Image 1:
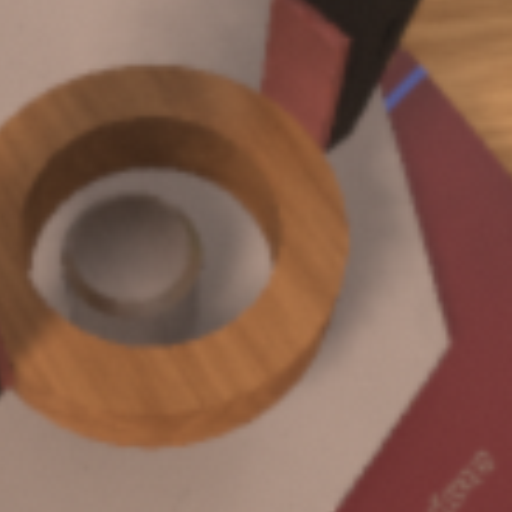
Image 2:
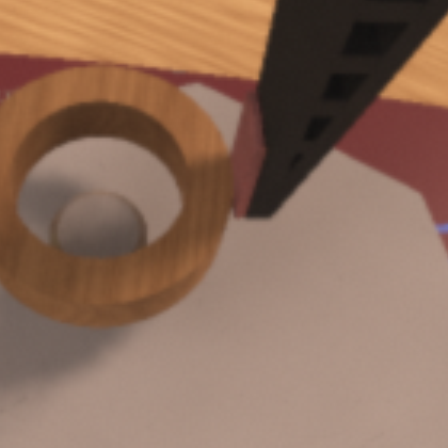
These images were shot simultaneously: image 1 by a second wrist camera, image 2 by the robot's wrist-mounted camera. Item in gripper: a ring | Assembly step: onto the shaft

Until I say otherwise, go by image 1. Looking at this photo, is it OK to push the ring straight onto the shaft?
Yes. It's lined up and straight, so slide it straight on.
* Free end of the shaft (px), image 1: (131, 247)
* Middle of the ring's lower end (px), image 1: (151, 273)
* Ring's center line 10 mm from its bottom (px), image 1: (150, 233)
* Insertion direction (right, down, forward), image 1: [0.03, 0.42, 0.90]
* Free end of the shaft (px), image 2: (98, 230)
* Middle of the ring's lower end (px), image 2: (99, 208)
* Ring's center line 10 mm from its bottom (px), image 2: (98, 180)
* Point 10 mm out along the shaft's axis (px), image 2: (97, 204)
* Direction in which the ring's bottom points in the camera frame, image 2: [0.02, 0.41, 0.91]
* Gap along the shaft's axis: 0.2 mm
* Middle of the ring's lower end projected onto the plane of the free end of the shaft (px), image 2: (99, 208)
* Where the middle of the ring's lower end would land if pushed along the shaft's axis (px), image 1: (151, 273)

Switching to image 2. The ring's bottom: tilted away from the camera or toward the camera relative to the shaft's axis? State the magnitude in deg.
0 deg
